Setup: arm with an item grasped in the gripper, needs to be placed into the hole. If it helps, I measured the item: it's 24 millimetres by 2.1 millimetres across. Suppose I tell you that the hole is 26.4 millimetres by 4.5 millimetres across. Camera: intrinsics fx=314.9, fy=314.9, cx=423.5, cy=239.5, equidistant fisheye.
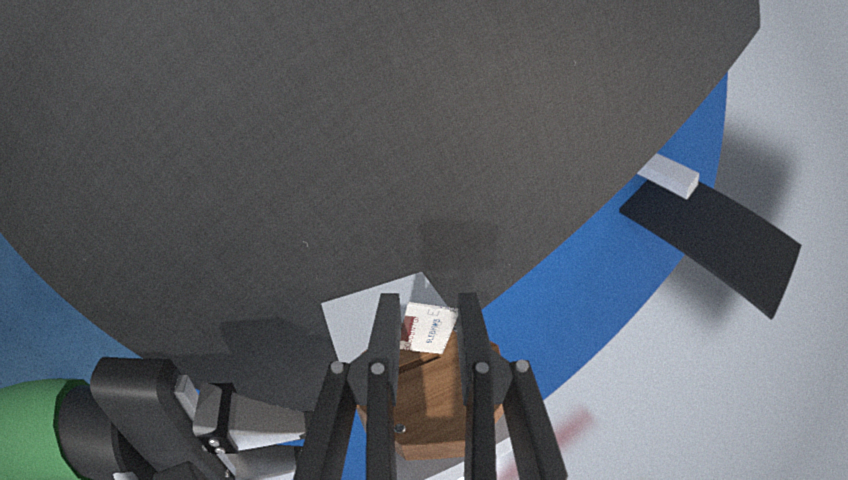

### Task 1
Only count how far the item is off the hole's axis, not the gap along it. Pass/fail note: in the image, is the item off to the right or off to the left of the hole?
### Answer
Off to the right
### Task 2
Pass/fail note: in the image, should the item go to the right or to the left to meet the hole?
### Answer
To the left
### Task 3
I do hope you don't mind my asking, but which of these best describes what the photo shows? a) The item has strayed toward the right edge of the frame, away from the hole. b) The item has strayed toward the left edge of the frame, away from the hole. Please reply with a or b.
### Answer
a
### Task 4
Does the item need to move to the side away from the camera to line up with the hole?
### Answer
Yes
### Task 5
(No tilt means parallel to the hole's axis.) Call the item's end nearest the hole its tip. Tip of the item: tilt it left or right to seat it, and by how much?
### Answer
Right by 14°
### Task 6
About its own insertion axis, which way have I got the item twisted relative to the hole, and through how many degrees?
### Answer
Clockwise, through 24 degrees.
